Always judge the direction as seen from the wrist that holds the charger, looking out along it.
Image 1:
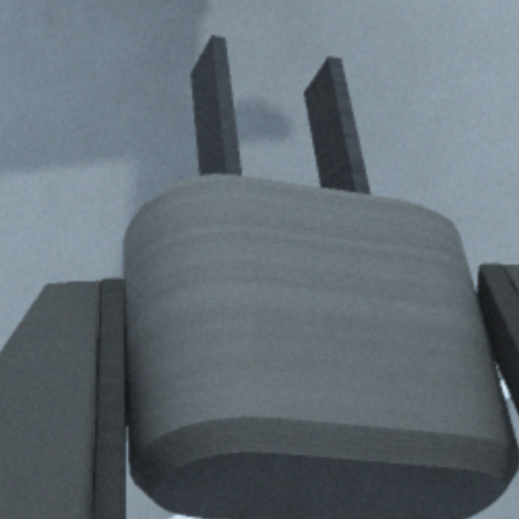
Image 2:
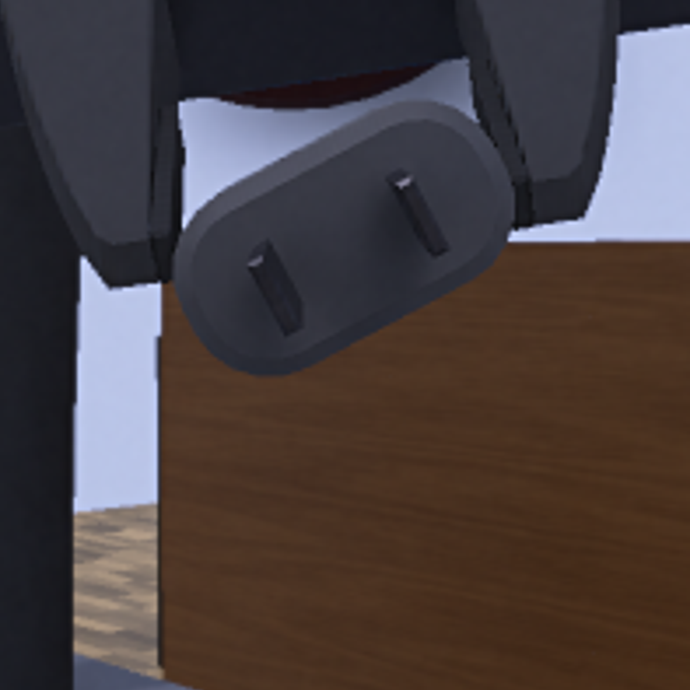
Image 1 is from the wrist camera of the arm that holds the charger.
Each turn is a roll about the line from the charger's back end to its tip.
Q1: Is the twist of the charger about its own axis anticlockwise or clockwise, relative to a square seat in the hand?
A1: Clockwise
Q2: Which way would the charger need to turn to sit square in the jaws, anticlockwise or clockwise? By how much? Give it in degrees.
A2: 19 degrees anticlockwise
